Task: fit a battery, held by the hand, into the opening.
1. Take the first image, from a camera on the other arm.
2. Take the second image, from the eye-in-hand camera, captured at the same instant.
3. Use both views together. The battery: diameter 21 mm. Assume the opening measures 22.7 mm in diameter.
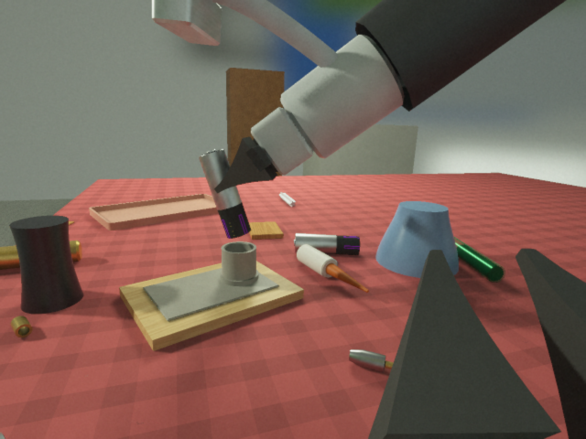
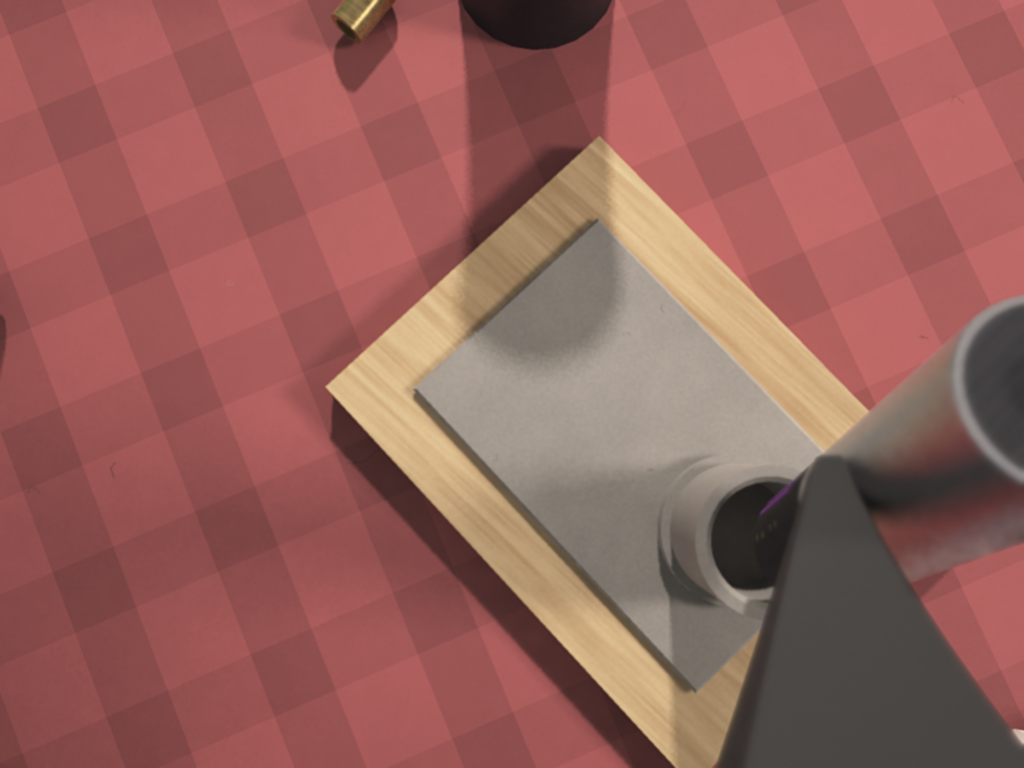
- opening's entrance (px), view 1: (238, 247)
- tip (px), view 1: (239, 233)
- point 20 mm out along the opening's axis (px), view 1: (238, 224)
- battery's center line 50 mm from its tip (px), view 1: (219, 176)
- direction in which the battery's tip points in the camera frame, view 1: [0.28, 0.93, 0.25]
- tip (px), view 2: (814, 547)
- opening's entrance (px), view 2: (772, 542)
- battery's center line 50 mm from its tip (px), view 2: (960, 459)
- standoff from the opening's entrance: 10.6 mm
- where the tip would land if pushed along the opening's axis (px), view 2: (792, 540)
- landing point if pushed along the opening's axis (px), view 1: (239, 245)

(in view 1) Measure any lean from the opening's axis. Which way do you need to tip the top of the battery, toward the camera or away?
toward

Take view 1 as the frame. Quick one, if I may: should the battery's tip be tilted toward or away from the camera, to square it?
Away

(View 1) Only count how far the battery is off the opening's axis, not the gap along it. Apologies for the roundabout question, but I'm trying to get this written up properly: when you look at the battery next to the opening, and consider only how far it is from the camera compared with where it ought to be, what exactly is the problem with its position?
It's too far from the camera

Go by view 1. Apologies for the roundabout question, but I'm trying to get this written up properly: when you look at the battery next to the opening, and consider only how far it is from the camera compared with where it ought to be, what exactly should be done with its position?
Move it closer to the camera

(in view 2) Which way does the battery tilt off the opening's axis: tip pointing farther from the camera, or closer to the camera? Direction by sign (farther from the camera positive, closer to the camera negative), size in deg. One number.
7
